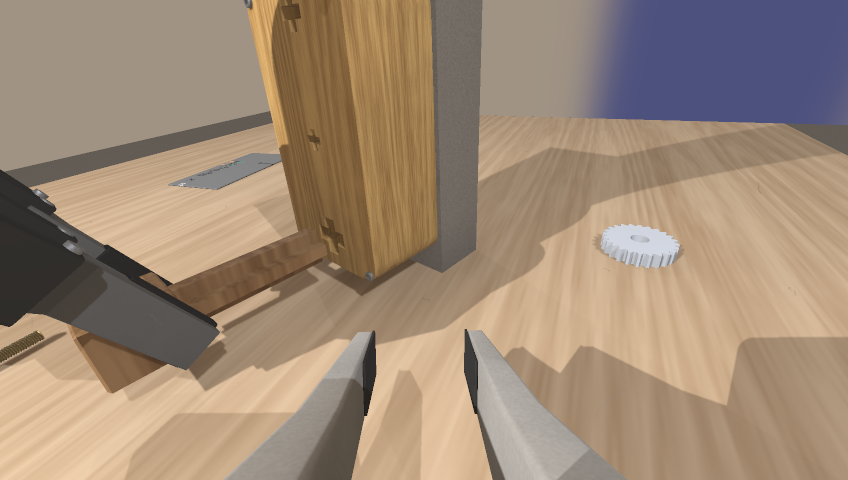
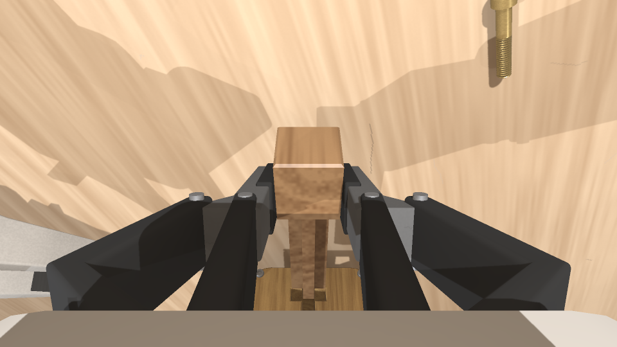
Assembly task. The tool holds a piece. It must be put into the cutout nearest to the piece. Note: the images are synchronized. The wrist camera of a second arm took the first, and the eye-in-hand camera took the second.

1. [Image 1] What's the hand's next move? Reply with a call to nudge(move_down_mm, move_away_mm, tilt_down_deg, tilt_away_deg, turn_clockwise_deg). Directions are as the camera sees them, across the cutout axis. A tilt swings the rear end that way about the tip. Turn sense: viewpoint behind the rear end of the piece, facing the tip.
nudge(-0.5, -0.3, 0, 0, 0)
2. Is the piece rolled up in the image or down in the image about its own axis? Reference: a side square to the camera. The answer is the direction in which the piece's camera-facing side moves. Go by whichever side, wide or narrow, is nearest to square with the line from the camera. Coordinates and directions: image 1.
down
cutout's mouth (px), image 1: [331, 236]
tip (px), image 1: [316, 244]
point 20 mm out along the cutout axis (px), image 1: [300, 250]
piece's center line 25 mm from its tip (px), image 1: [274, 263]
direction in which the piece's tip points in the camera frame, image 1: [0.66, -0.38, 0.65]
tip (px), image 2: [308, 284]
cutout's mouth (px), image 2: [308, 294]
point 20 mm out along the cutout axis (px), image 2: [308, 275]
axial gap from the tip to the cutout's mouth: 10.0 mm
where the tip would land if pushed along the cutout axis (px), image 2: [308, 293]
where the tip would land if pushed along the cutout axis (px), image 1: [331, 237]
